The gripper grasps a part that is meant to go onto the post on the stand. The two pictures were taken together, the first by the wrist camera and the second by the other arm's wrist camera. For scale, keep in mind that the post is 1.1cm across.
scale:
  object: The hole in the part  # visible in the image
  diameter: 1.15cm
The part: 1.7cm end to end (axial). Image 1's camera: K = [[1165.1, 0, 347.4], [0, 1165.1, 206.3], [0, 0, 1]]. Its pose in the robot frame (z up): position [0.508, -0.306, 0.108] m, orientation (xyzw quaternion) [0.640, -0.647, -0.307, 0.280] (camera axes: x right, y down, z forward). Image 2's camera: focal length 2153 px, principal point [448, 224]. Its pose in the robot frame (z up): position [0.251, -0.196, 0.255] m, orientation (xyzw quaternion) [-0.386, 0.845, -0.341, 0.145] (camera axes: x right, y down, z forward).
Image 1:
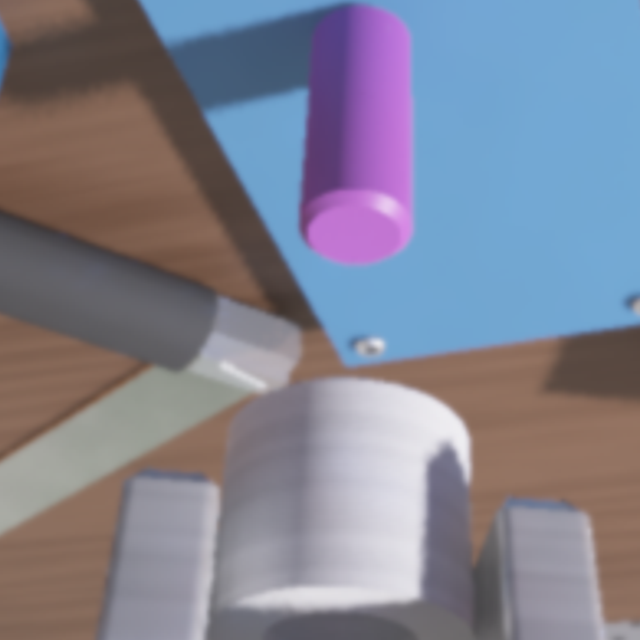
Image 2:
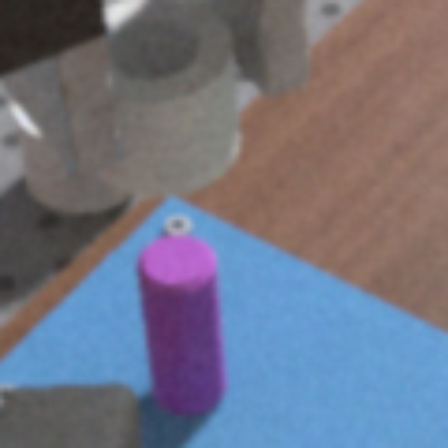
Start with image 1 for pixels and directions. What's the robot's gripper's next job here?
It's lined up and straight, so guide it straight on.

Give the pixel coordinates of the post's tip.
[354, 235]

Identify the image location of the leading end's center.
[347, 441]

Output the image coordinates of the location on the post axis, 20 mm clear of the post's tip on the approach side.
[348, 419]

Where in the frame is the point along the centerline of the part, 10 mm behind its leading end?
[343, 555]

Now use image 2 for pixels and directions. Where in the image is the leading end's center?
[163, 144]

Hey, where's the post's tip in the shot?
[175, 259]

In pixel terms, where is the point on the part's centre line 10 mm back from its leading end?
[157, 87]

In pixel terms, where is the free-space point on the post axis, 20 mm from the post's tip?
[164, 155]

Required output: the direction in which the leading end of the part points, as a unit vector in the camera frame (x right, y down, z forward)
[-0.02, 0.69, 0.73]

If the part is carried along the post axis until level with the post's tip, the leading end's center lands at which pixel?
[175, 259]

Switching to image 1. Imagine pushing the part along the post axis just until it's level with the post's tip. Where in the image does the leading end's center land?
[354, 236]

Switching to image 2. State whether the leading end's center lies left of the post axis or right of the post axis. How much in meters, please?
0.0000 m
